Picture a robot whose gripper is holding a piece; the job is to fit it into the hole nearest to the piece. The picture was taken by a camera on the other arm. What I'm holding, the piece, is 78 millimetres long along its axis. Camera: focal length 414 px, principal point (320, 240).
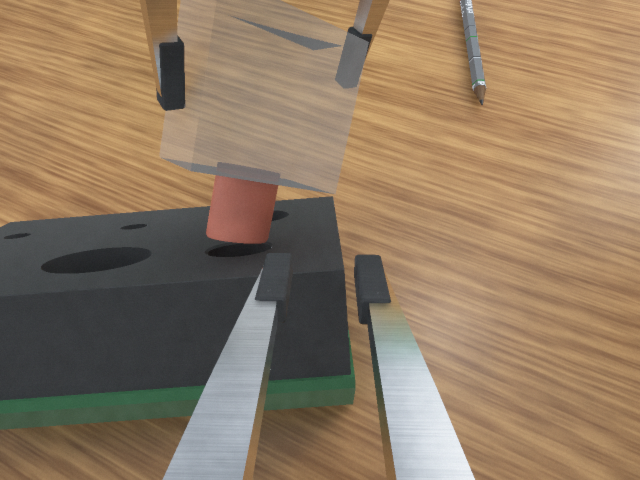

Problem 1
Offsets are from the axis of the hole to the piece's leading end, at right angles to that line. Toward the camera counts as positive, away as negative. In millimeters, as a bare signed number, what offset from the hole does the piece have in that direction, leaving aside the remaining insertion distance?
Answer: 8.7

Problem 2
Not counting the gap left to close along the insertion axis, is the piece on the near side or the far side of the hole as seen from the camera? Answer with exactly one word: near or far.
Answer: near

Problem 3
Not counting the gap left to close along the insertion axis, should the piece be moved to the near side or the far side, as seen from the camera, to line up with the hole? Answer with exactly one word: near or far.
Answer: far

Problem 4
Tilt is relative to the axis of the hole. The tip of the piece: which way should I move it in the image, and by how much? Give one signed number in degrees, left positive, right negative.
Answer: -19°

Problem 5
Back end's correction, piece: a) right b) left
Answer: b

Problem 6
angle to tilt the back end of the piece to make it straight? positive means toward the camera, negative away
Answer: +8°

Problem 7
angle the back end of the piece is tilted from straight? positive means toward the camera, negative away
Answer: -8°

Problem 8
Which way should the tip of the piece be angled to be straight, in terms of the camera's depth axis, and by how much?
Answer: Away from the camera, 8°
